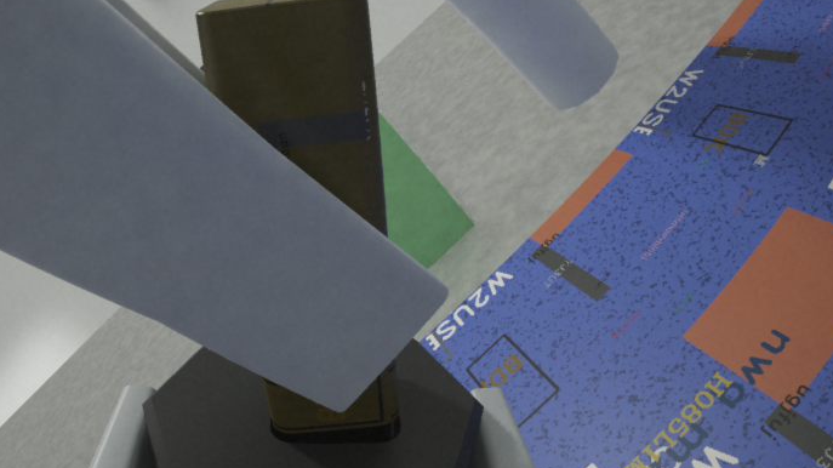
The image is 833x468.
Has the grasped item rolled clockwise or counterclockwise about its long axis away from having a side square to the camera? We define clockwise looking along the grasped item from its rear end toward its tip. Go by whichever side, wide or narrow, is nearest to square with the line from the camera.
Clockwise

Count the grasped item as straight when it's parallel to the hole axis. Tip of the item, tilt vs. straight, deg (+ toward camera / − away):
-2°

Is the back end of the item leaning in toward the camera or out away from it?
toward

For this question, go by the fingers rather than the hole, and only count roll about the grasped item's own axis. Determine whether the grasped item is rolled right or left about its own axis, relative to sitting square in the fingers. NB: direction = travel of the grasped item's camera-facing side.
Left

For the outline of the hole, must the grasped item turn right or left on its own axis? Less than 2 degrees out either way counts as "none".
none

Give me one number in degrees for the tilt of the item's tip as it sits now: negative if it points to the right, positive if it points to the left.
-7°

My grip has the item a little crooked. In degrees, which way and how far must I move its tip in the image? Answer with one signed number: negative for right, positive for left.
7°
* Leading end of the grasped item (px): (334, 389)
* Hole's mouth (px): (334, 400)
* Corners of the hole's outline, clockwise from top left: (275, 363), (390, 363), (403, 442), (268, 442)
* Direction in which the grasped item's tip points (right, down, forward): [0.11, 0.92, 0.37]
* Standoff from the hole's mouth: 2.4 mm
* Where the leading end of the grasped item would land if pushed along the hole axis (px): (334, 400)
